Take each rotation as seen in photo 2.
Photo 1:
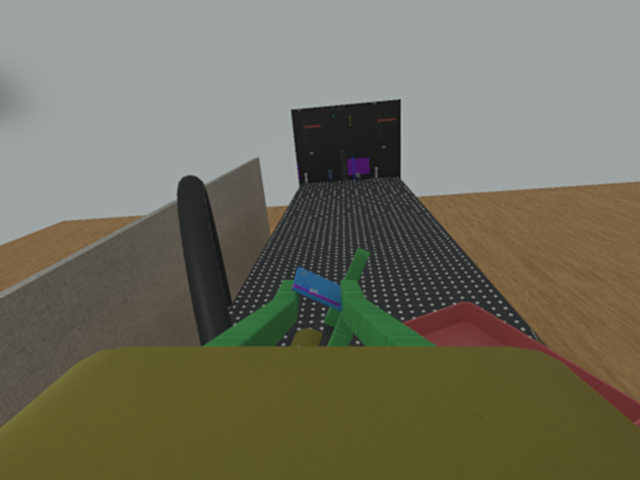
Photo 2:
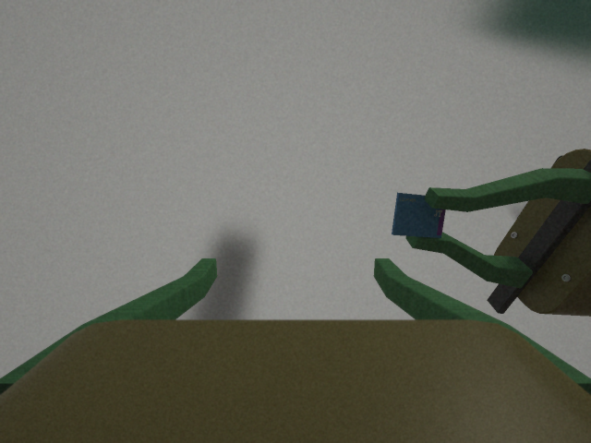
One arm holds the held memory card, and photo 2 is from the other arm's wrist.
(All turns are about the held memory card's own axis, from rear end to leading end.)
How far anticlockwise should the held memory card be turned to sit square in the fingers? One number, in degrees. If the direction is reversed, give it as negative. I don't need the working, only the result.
-25
